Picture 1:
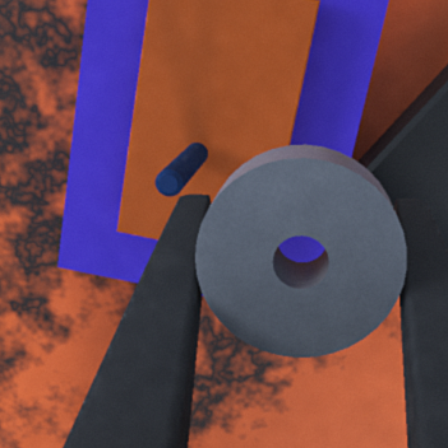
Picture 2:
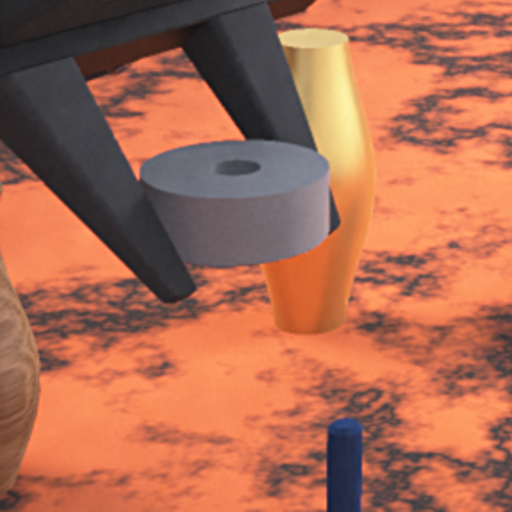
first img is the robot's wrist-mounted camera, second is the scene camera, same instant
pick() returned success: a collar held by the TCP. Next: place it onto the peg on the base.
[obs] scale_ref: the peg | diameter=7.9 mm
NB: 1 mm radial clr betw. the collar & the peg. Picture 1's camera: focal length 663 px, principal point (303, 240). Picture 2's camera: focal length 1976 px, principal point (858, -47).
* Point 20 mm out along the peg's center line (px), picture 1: (152, 200)
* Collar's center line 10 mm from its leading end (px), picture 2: (235, 187)
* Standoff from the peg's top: 59 mm
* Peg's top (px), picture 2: (344, 423)
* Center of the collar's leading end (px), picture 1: (302, 238)
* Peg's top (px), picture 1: (168, 184)
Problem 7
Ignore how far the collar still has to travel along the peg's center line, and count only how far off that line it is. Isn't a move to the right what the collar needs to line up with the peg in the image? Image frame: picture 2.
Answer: Yes
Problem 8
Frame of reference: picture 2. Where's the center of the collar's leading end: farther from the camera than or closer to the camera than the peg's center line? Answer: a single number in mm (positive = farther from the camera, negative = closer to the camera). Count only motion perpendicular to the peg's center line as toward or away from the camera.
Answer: -30
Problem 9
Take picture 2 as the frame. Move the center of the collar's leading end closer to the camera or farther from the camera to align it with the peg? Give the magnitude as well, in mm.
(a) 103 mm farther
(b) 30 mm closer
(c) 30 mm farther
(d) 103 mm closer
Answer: c
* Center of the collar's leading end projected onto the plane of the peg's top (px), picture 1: (303, 178)
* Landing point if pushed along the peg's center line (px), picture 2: (235, 494)
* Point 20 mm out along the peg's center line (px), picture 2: (345, 341)
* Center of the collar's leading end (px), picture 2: (235, 233)
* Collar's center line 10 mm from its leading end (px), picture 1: (301, 254)
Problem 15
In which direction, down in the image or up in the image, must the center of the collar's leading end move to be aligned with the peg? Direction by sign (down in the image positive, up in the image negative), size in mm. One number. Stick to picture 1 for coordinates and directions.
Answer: 2
